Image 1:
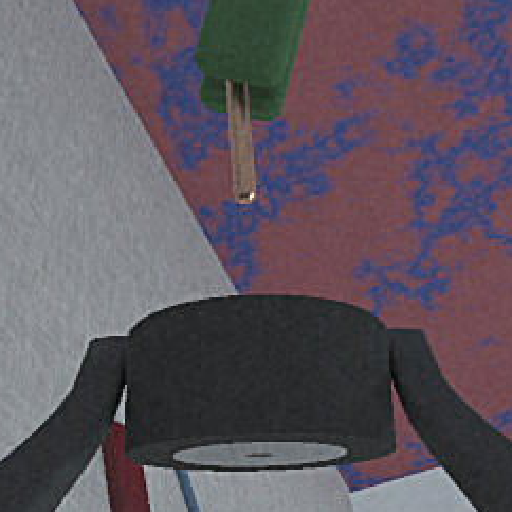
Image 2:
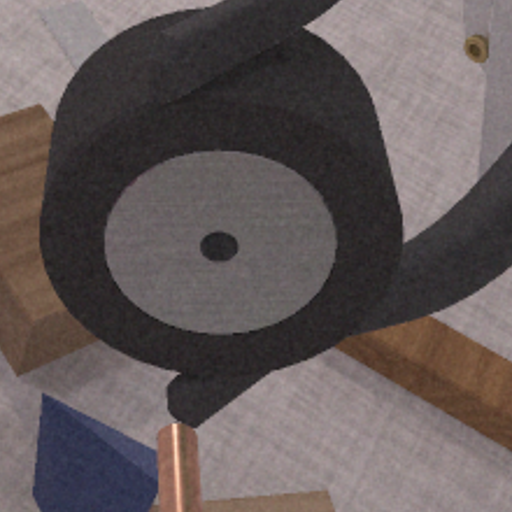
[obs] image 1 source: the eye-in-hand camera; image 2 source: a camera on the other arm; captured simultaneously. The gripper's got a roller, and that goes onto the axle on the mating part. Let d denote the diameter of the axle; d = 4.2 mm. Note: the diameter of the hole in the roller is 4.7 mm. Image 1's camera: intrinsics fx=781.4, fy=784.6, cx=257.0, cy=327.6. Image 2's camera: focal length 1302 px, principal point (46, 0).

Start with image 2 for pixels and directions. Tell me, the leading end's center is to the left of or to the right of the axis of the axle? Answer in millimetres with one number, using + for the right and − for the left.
+6
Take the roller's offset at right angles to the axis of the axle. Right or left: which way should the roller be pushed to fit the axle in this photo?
It should be pushed to the left.
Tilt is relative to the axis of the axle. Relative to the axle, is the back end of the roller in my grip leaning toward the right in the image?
Yes
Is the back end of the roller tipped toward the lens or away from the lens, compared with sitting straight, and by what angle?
Away from the lens, 3°
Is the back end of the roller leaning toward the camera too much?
No
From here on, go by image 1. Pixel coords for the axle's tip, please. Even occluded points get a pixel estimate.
(246, 201)
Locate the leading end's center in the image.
(257, 335)
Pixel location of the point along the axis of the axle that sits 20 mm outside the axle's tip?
(254, 302)
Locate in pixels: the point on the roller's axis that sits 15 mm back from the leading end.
(259, 422)
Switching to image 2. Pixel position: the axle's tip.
(176, 431)
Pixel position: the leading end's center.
(219, 247)
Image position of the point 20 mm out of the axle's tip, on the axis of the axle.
(169, 294)
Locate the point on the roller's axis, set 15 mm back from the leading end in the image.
(215, 173)
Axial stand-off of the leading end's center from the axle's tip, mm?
28 mm
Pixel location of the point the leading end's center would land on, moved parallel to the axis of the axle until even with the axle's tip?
(238, 430)
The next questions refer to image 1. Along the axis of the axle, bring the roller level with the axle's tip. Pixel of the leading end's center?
(244, 186)
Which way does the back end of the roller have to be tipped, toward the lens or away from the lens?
Away from the lens
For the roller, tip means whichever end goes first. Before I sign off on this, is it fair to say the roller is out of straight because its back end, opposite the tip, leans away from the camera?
No
